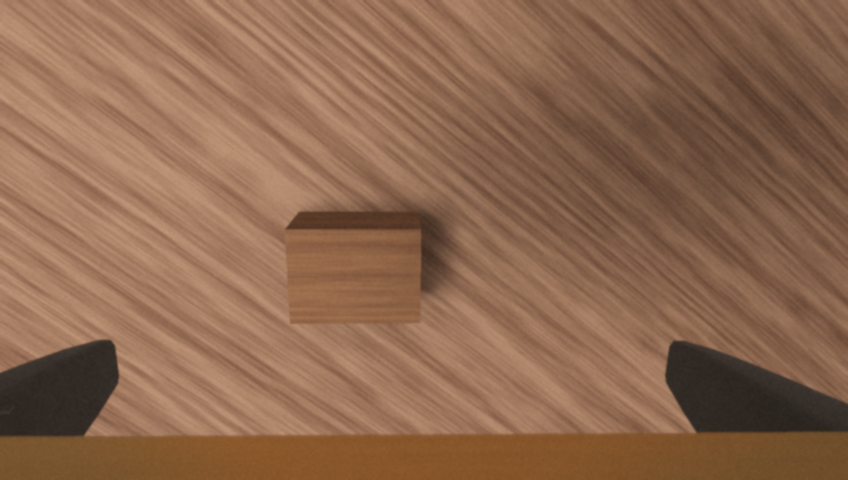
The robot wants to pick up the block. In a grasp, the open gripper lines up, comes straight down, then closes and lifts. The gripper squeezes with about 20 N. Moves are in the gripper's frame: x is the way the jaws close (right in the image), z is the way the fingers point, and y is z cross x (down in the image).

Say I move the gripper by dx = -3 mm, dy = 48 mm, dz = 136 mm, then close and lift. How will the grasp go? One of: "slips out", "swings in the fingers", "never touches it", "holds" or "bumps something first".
slips out
